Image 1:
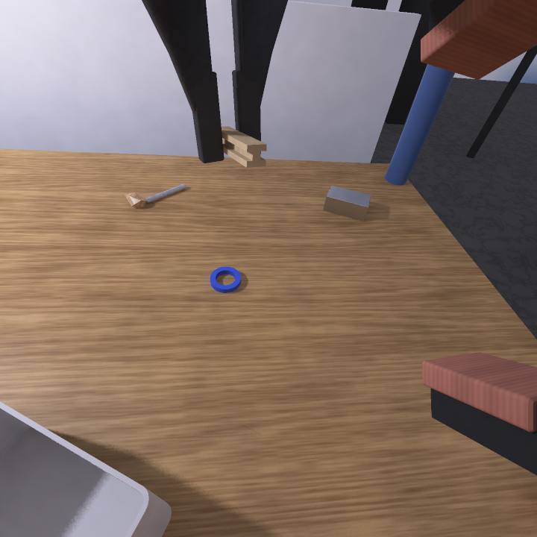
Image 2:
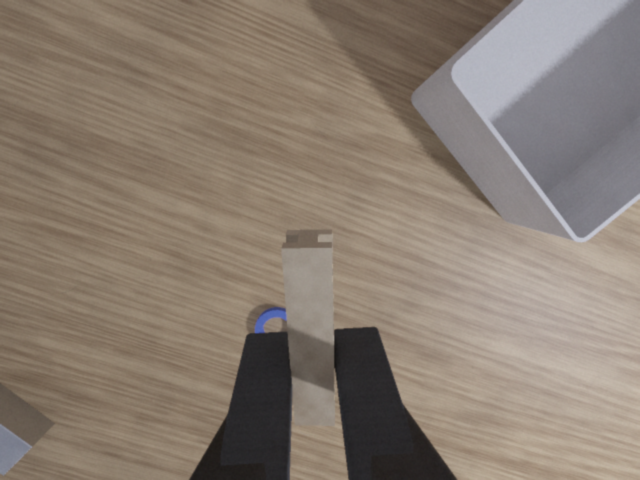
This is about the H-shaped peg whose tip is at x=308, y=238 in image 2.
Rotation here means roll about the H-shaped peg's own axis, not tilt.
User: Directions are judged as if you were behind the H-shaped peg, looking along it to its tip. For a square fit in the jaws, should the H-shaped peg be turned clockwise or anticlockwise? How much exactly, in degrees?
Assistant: 5° clockwise
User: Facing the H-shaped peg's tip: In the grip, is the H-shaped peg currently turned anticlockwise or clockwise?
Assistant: Clockwise
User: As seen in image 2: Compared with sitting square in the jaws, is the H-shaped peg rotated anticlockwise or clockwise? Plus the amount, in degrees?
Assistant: 5° clockwise
